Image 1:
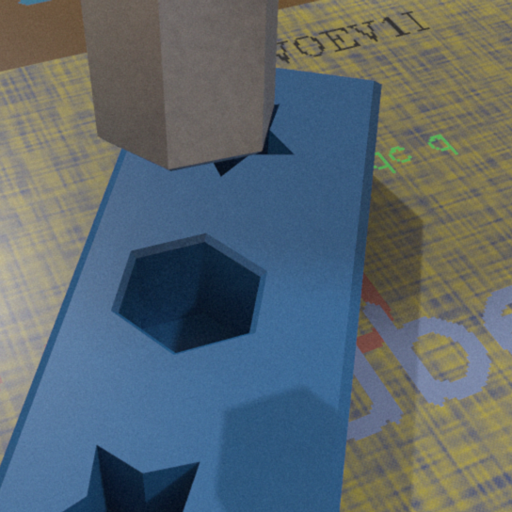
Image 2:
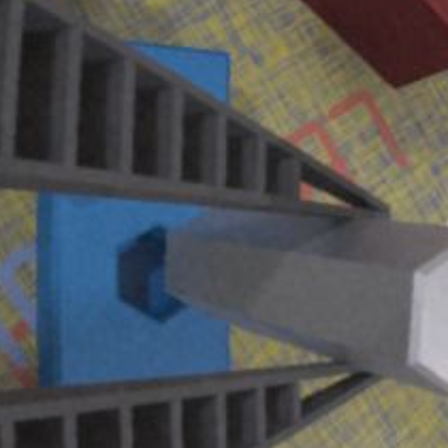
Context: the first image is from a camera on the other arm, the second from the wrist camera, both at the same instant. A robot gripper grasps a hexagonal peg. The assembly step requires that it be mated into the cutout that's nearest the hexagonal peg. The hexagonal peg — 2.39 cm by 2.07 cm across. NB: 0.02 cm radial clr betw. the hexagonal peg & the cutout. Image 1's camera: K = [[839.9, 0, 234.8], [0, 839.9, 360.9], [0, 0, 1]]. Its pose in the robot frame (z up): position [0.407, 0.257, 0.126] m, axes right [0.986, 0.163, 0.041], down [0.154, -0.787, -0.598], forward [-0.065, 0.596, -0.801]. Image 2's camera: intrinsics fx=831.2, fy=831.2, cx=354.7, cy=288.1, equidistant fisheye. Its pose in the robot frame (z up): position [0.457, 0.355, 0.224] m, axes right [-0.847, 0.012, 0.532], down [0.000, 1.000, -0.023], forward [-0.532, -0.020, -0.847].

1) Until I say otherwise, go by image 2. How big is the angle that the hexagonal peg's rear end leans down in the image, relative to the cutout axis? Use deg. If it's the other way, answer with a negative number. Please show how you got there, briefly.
Leading end at [207, 261]
50 mm back along its center line: [337, 288]
If it were straight, that would be at [323, 245]
The difference has a component of 44.8 px down in the image
At about 6.1 px/mm, that's 44.8 / 6.1 = 7.3 mm
Its rear end leans asin(7.3 / 50) = 8° that way, so its leading end points up in the image
So: 8

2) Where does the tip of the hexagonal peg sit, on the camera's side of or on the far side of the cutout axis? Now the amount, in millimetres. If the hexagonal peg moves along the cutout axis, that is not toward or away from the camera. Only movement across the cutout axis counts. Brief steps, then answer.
Image 2: leading end at [207, 261], cutout at [159, 272]
Image 1: leading end at [188, 126], cutout at [190, 290]
Let g be the gap along the axis, d the offset away from image 2's camera, and s the offset downward in image 2
s ≈ -1.0 mm
In image 2 it looks 10.8 mm out along the axis: 0.32 g + 0.95 d + 0.01 s = 10.8
In image 1 it looks 21.2 mm out along the axis: 0.66 g + 0.05 d + 0.75 s = 21.2
Solving: g = 33.2 mm, d = 0.2 mm
So: Far side, 0.2 mm

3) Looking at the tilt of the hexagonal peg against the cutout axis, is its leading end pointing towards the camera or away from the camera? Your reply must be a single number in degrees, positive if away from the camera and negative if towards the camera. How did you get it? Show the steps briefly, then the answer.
Leading end at [207, 261]
50 mm back along its center line: [337, 288]
If it were straight, that would be at [323, 245]
The difference has a component of 10.8 px away from the camera
At about 5.26 px/mm, that's 10.8 / 5.26 = 2.1 mm
Its rear end leans asin(2.1 / 50) = 2° that way, so its leading end points towards the camera
So: -2
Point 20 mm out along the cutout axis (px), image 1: [190, 197]
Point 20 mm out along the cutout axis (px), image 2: [186, 269]
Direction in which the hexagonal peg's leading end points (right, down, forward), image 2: [-0.58, -0.12, 0.81]
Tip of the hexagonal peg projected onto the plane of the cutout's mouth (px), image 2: [159, 268]
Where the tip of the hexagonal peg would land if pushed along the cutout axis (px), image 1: [189, 295]
